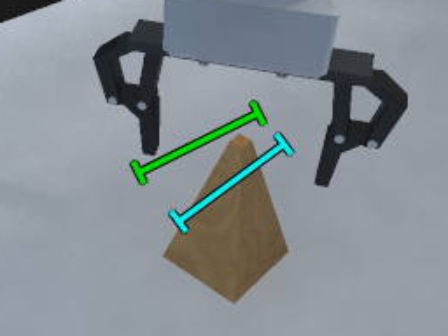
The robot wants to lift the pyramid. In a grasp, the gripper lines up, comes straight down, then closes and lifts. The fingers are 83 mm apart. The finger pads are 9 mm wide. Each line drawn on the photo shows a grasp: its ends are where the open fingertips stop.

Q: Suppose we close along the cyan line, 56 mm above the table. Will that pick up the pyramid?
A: Yes
